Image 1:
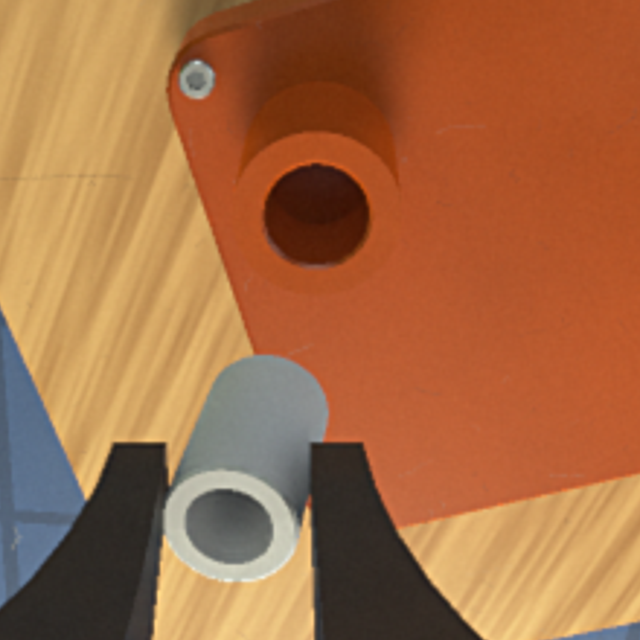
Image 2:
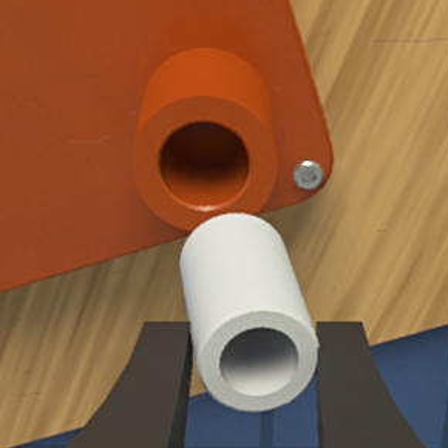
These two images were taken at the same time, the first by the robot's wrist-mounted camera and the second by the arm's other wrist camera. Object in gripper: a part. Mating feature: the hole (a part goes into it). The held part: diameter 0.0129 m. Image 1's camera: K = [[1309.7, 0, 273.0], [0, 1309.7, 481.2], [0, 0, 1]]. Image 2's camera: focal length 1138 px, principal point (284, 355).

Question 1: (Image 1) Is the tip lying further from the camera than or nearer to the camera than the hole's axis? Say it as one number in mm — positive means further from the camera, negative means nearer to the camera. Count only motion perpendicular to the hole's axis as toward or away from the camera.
5.6
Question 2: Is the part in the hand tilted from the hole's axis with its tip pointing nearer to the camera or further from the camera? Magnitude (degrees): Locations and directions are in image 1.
0°
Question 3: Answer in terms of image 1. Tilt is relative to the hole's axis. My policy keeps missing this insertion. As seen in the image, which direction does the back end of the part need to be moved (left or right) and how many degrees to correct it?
Right, 6 degrees
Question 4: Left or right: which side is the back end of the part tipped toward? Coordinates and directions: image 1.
Left
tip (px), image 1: (267, 409)
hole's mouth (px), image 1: (316, 216)
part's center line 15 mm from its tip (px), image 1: (243, 483)
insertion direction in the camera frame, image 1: [0.04, -0.52, 0.85]
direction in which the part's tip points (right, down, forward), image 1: [0.15, -0.52, 0.84]
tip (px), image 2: (233, 262)
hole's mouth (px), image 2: (204, 166)
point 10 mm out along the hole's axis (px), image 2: (203, 192)
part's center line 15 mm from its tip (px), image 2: (249, 325)
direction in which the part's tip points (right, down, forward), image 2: [-0.15, -0.52, 0.84]
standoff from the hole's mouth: 43.5 mm
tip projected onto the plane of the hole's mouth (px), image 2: (232, 132)
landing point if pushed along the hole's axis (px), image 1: (283, 254)
